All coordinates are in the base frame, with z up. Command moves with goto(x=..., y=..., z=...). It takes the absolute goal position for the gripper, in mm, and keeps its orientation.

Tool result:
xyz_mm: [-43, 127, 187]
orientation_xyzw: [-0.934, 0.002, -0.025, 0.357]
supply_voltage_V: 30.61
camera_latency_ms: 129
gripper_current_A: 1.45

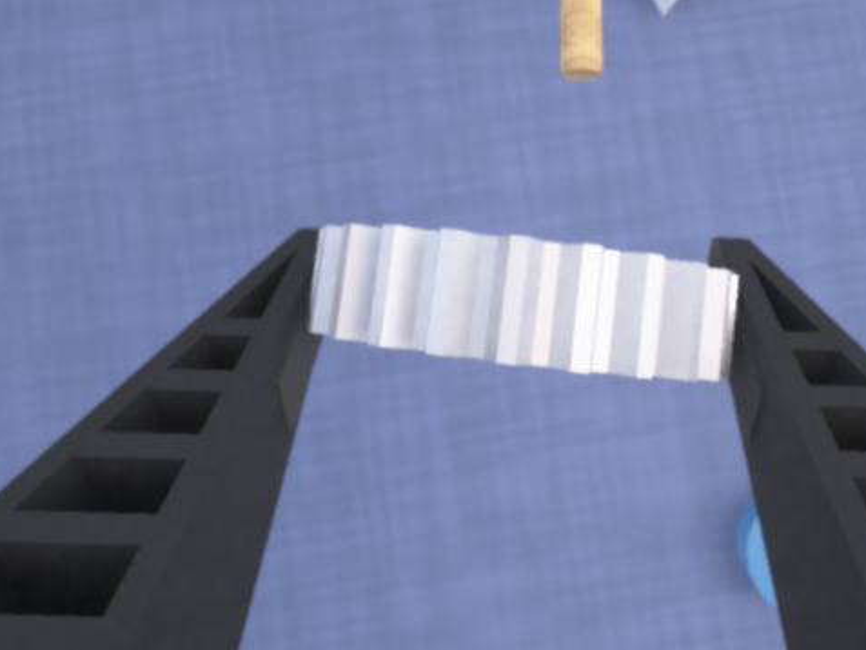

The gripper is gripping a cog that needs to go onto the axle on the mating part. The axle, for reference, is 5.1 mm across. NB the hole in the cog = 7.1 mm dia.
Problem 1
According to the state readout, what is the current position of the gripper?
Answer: [-43, 127, 187]
